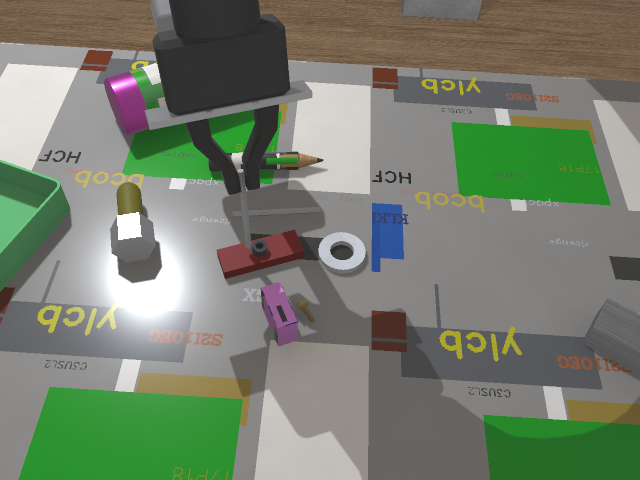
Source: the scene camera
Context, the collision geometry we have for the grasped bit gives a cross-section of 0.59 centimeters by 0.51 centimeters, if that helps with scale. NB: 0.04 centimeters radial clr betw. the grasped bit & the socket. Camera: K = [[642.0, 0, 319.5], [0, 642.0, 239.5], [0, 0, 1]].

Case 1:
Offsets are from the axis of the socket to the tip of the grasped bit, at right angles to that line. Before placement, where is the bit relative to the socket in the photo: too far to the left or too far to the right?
It's too far to the left.

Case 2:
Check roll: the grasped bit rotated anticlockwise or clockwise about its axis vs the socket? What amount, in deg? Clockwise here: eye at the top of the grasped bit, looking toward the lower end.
Can't tell exactly from this view: probably between 27° clockwise and 17° anticlockwise. I'd look again from closer, or from another side.

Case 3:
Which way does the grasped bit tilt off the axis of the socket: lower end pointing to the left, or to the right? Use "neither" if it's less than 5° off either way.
neither

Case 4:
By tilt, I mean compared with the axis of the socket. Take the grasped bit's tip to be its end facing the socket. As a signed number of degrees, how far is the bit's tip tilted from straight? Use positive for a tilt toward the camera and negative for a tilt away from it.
+8°
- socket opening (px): [259, 245]
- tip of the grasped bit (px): [248, 246]
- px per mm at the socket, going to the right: 1.1
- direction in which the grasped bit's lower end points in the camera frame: [0.00, 0.72, 0.70]
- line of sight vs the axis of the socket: 38°
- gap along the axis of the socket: 0.5 mm
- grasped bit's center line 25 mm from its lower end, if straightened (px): [246, 228]
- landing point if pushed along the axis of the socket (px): [248, 246]
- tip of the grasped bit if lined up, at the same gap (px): [259, 245]
